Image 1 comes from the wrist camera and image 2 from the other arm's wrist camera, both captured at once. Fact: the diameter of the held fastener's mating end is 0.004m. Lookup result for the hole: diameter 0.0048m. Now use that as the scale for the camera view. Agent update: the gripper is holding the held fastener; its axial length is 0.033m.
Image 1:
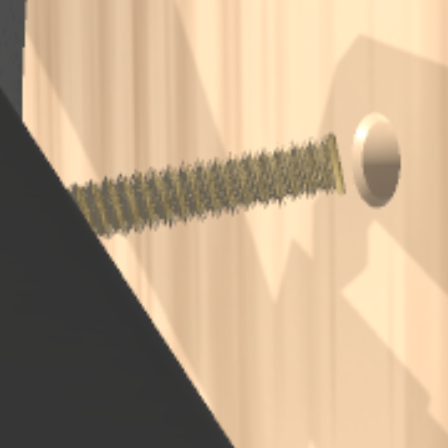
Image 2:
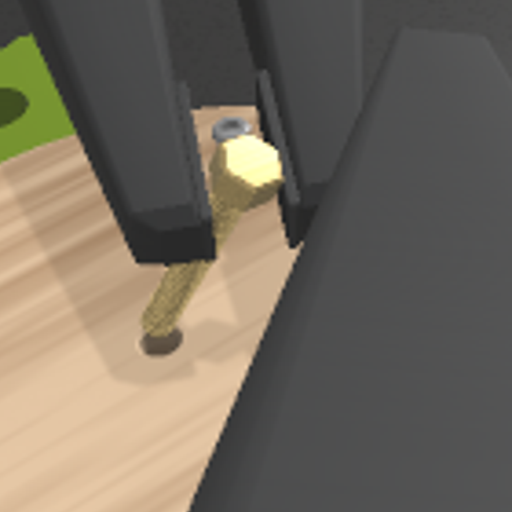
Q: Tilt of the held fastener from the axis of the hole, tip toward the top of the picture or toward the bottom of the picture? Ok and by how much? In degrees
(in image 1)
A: Up, 9 degrees
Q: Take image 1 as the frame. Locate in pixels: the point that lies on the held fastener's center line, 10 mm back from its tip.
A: [175, 195]
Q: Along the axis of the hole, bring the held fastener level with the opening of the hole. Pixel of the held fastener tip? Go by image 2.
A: [158, 338]
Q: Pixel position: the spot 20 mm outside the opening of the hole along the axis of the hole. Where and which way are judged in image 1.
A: [65, 173]
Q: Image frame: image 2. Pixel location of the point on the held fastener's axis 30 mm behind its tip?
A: [243, 175]
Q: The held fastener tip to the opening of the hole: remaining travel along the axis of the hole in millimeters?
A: 2.5 mm
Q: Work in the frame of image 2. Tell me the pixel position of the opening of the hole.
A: [158, 339]
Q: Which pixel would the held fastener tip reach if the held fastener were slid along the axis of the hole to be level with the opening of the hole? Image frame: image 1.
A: [376, 162]
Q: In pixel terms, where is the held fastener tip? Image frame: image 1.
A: [340, 163]
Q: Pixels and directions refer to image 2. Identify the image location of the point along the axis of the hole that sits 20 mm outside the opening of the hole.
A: [135, 205]
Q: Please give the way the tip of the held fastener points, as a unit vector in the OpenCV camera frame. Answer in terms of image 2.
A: [-0.44, 0.58, 0.68]
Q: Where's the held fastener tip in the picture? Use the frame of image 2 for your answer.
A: [156, 323]
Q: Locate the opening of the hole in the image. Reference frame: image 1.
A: [375, 160]
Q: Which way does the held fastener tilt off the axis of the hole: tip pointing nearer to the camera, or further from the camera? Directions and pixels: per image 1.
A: Nearer
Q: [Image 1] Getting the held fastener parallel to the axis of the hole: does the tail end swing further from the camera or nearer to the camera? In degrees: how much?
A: Nearer, 28 degrees
